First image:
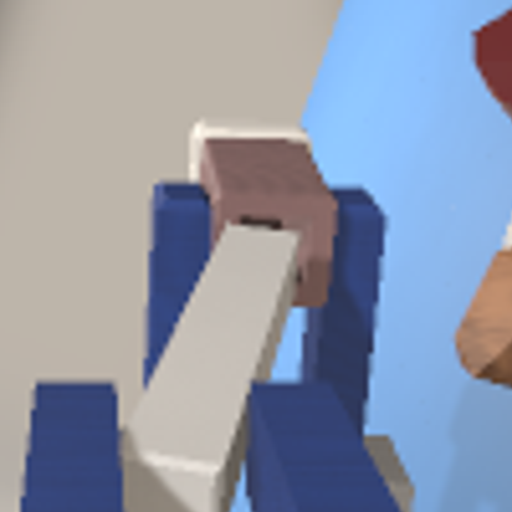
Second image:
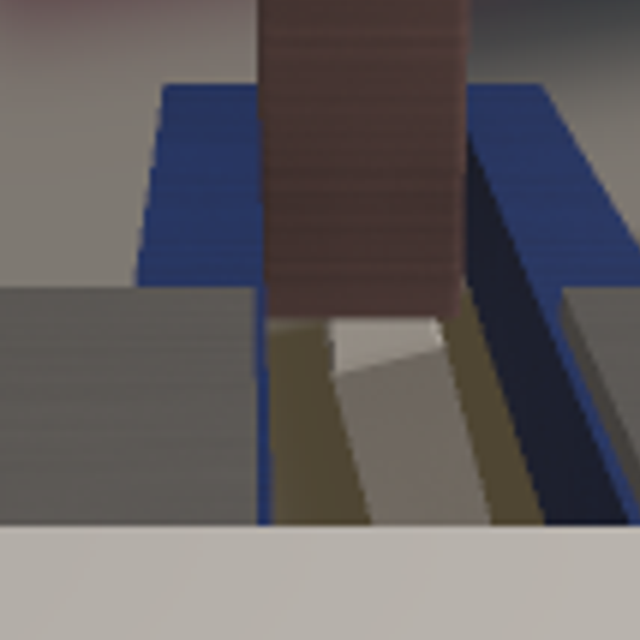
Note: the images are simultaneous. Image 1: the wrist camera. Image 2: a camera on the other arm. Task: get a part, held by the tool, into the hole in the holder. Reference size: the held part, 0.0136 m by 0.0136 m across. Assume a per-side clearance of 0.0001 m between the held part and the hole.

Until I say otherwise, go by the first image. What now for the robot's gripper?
Swing the part's tail end 14° to the right and 5° further from the camera, pivoting on its leading end. Shift the part 2.8 mm to the right and 2.2 mm further from the camera. Then slide it straight in.
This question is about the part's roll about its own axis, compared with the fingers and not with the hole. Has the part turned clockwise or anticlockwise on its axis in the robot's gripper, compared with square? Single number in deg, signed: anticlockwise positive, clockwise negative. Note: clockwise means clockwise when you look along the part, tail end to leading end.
-2
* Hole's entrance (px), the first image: (273, 251)
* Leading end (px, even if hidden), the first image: (260, 260)
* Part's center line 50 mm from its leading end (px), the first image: (214, 381)
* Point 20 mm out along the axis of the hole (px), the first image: (288, 293)
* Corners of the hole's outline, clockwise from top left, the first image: (240, 217), (312, 219), (305, 285), (234, 283)
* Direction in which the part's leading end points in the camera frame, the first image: [0.26, -0.33, 0.91]
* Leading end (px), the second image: (380, 327)
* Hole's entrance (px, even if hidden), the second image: (353, 275)
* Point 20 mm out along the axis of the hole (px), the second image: (351, 431)
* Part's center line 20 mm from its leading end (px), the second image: (420, 476)
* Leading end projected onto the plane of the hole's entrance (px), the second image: (381, 272)
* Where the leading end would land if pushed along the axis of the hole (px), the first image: (256, 246)
